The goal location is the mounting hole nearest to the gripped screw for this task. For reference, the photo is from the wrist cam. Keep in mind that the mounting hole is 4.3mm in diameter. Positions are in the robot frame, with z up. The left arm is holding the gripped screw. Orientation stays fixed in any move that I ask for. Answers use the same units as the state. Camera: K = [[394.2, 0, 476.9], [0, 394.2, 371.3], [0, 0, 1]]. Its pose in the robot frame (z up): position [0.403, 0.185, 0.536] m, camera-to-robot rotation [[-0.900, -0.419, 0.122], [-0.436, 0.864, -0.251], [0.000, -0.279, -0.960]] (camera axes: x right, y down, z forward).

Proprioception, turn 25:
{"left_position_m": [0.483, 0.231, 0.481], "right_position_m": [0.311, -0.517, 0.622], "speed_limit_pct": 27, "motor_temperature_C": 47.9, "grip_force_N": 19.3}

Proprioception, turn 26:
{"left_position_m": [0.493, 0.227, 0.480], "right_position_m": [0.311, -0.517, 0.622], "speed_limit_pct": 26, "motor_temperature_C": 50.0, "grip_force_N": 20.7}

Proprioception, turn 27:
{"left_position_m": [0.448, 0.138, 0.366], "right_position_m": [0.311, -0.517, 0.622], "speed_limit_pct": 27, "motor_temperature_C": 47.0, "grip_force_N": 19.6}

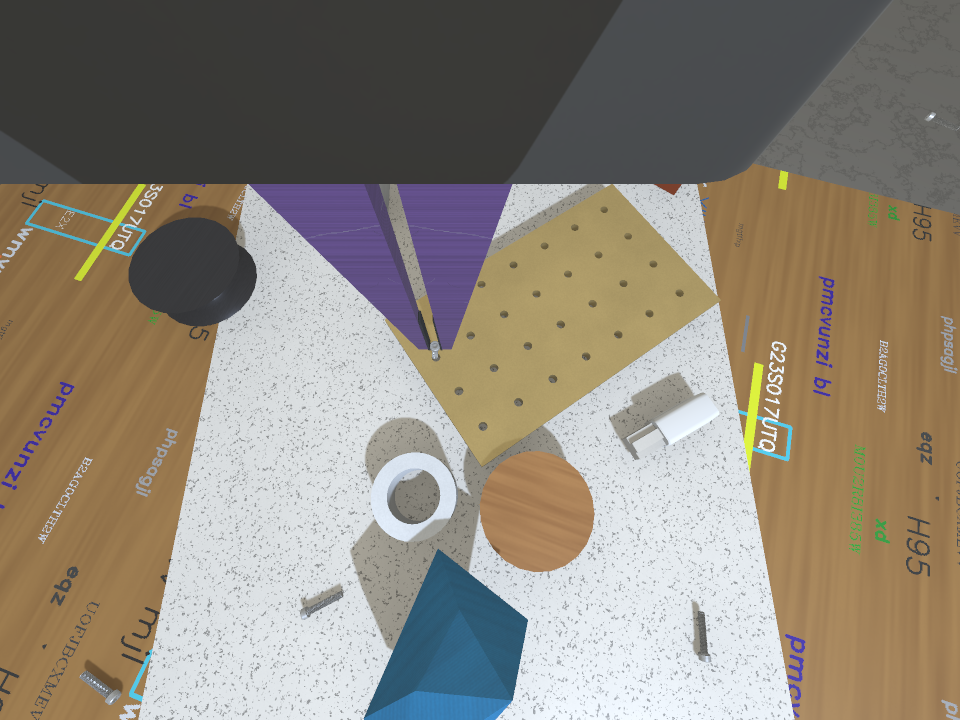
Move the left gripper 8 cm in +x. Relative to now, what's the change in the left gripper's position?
[0.080, 0.000, 0.000]

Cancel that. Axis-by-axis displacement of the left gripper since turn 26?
[-0.045, -0.089, -0.114]

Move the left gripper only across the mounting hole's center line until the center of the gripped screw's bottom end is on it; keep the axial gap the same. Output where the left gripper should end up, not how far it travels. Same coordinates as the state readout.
[0.448, 0.137, 0.366]
